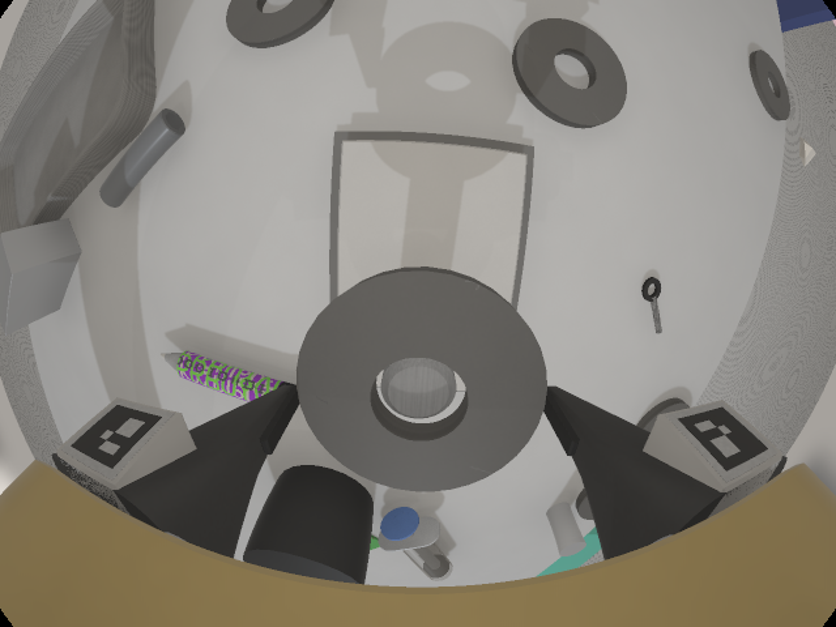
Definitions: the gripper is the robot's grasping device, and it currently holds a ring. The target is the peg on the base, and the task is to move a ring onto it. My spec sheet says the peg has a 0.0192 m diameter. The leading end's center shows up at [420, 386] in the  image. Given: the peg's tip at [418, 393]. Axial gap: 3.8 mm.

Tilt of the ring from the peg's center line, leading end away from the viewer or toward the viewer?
away
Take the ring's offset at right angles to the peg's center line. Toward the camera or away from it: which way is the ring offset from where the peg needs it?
Toward
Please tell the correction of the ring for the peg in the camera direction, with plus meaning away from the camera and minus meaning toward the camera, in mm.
+4.3 mm
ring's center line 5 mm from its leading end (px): [419, 397]
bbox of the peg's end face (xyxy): [388, 366, 449, 417]
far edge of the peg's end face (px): [418, 417]
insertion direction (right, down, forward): [0.01, -0.32, 0.95]
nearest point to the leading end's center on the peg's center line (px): [418, 401]
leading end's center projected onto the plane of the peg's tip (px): [420, 378]
